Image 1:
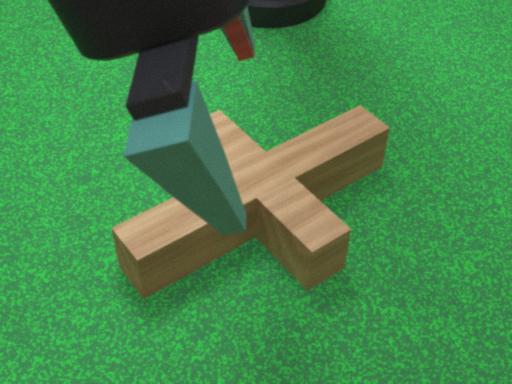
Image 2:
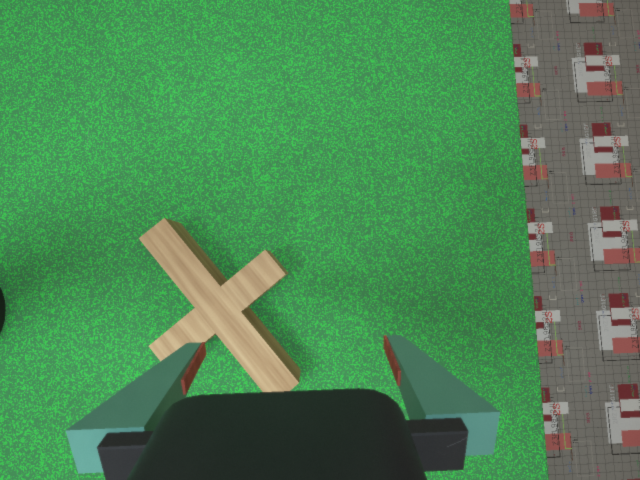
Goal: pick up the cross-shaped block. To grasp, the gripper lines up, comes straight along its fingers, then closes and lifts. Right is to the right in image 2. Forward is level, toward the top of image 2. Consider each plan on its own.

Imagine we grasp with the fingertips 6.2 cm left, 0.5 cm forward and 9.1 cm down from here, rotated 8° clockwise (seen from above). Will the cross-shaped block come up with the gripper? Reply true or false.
true

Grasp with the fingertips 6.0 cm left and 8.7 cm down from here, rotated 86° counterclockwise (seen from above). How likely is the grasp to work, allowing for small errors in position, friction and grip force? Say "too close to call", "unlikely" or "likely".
likely

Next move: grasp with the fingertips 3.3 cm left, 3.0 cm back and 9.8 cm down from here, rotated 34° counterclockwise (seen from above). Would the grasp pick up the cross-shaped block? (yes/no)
yes

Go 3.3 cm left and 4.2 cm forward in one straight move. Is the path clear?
Yes

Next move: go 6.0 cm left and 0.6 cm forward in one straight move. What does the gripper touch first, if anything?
Nothing
